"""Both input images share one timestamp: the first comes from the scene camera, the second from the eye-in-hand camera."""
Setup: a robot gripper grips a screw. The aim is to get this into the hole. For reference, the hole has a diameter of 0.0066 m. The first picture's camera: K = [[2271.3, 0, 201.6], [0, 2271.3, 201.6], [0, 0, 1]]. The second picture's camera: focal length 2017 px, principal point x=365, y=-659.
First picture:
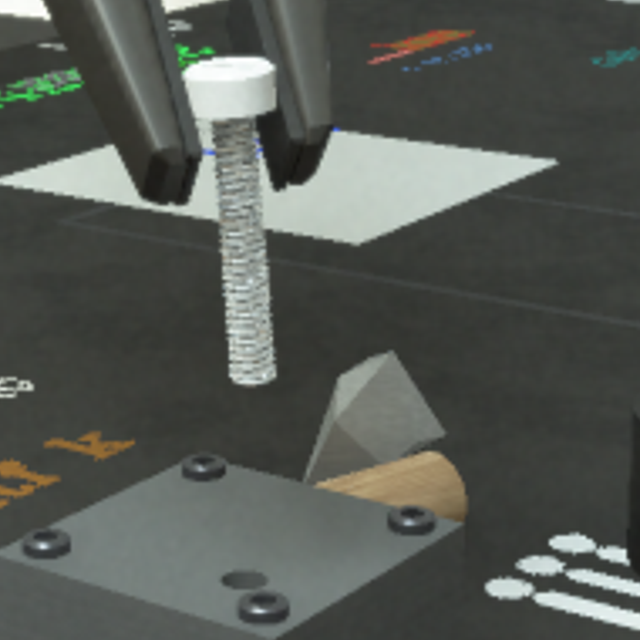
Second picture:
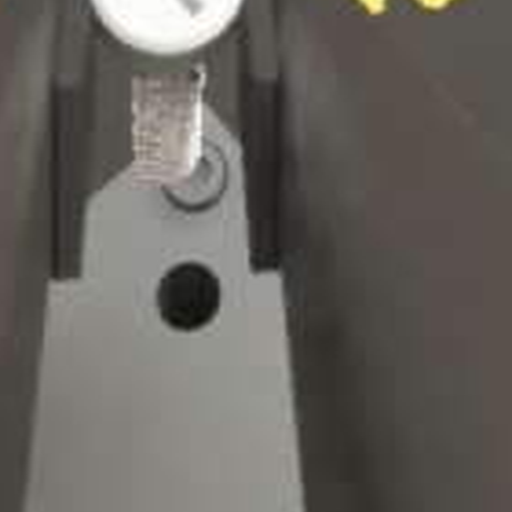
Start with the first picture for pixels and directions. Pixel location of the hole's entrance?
x=244, y=580
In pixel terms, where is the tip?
x=253, y=378
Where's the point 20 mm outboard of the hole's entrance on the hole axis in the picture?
x=243, y=441
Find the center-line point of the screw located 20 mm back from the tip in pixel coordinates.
x=241, y=231
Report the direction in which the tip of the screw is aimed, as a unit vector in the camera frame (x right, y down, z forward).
[0.08, 0.96, 0.26]
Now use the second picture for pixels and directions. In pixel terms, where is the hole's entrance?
x=188, y=296
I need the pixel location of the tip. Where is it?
x=166, y=150
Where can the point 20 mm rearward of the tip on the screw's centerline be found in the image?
x=167, y=74
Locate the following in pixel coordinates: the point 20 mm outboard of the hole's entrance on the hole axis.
x=174, y=241
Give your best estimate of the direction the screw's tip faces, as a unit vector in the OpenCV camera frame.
[-0.08, 0.63, 0.78]
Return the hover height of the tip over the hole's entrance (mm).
30.5
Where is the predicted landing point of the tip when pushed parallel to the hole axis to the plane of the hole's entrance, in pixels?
x=188, y=243
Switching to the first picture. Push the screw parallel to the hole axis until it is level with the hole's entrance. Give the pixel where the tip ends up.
x=255, y=594
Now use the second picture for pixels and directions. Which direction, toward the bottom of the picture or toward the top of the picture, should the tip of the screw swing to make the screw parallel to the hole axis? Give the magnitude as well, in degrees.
0 degrees
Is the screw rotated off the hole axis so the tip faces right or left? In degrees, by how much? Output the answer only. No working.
4 degrees left
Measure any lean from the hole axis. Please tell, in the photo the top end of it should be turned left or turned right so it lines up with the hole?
left
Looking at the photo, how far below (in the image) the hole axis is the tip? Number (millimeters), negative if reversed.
-5.0
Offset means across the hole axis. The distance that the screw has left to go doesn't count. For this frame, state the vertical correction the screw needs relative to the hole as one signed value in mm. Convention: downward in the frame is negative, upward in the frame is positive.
-5.0 mm
